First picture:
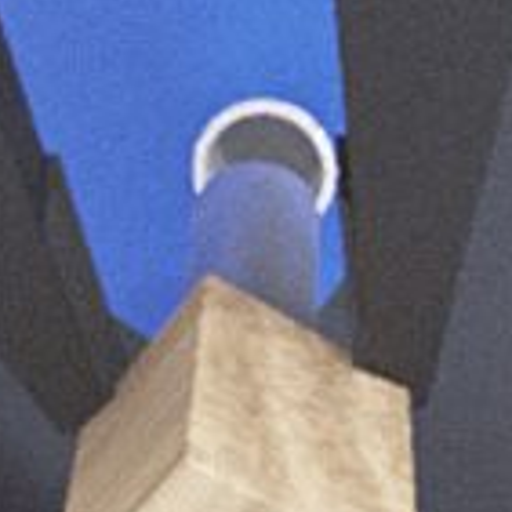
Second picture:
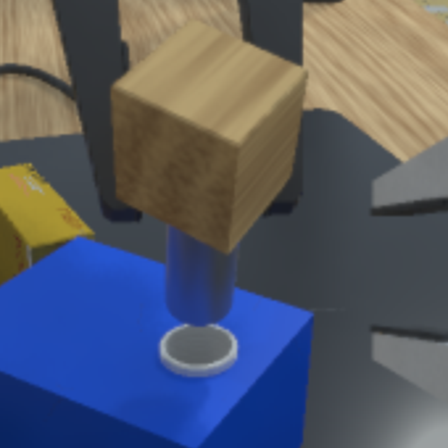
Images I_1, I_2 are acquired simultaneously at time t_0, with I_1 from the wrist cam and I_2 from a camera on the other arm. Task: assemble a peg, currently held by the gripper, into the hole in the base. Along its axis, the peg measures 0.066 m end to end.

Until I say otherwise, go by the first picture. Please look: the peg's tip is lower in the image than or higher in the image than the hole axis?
Lower
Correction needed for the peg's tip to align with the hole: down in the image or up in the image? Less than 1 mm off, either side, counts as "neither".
Up
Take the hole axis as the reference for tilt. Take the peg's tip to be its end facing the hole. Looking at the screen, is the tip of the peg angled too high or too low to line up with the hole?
Too high
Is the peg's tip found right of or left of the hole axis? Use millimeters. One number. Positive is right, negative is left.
-0.2
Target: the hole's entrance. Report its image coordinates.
[263, 173]
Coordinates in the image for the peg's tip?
[256, 216]
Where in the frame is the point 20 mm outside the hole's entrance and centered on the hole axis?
[254, 206]
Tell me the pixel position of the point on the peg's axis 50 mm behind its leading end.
[238, 482]
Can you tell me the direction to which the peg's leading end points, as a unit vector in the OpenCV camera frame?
[-0.06, -0.62, 0.78]
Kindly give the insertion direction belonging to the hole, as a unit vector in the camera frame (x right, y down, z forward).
[-0.05, -0.32, 0.94]
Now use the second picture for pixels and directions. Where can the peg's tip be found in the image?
[199, 298]
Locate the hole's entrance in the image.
[198, 344]
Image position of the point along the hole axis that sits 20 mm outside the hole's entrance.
[199, 277]
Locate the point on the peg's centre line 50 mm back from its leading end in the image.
[209, 143]
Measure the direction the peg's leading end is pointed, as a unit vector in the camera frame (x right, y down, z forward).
[-0.15, 0.62, 0.77]
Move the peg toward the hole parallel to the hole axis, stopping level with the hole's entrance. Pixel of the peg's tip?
[199, 350]
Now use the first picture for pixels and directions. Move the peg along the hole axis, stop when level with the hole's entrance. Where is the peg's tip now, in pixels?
[263, 190]
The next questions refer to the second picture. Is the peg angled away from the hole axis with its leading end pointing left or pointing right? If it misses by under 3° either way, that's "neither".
neither
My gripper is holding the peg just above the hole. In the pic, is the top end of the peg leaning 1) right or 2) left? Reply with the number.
1
